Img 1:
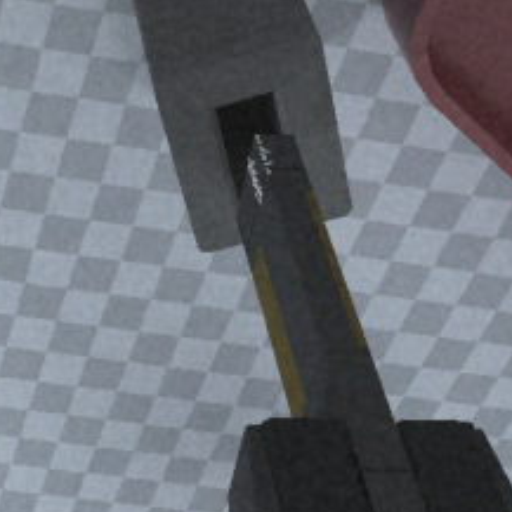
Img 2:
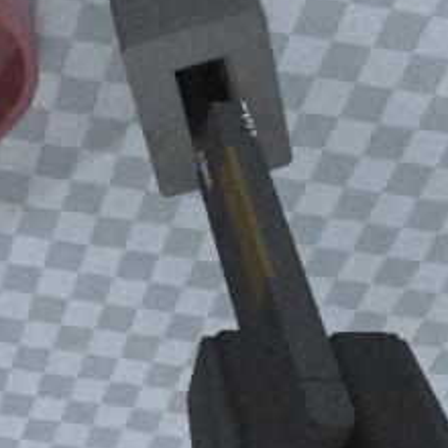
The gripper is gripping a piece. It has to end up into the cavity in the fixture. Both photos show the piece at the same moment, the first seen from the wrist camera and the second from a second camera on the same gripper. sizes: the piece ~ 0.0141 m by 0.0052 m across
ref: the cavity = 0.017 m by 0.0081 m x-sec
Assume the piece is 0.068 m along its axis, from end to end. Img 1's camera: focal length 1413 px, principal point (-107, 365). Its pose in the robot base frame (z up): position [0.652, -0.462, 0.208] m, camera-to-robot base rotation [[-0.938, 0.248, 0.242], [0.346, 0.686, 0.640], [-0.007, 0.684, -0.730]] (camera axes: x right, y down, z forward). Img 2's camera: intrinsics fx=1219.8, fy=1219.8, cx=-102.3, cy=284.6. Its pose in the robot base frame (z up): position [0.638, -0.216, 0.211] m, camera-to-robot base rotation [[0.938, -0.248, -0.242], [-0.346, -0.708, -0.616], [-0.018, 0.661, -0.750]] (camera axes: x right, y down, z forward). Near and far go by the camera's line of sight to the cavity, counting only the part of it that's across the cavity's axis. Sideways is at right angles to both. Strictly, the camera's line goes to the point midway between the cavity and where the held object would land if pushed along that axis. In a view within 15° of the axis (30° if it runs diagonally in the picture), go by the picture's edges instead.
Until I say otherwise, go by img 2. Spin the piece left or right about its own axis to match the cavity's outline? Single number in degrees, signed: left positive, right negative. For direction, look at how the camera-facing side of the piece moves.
21
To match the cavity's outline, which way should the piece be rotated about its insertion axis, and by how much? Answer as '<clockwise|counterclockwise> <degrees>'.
counterclockwise 21
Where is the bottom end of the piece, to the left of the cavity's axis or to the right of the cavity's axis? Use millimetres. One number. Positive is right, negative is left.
0.1
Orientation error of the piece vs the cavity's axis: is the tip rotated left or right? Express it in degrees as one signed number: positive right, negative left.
0
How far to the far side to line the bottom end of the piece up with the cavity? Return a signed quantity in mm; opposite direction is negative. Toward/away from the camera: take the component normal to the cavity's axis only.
-1.0
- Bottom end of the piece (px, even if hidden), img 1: (263, 174)
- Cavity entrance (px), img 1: (256, 151)
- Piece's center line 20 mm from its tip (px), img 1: (292, 266)
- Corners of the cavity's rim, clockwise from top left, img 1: (215, 111), (274, 94), (295, 189), (239, 205)
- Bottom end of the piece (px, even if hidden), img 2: (219, 136)
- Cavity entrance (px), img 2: (209, 109)
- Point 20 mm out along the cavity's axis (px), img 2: (232, 181)
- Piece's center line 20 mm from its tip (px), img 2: (242, 212)
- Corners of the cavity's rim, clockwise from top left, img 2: (174, 74), (225, 59), (243, 142), (195, 155)
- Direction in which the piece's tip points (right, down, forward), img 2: [0.02, -0.66, 0.75]
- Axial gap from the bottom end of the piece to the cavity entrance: 6.7 mm
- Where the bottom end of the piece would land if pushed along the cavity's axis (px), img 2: (211, 113)
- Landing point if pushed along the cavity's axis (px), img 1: (254, 146)
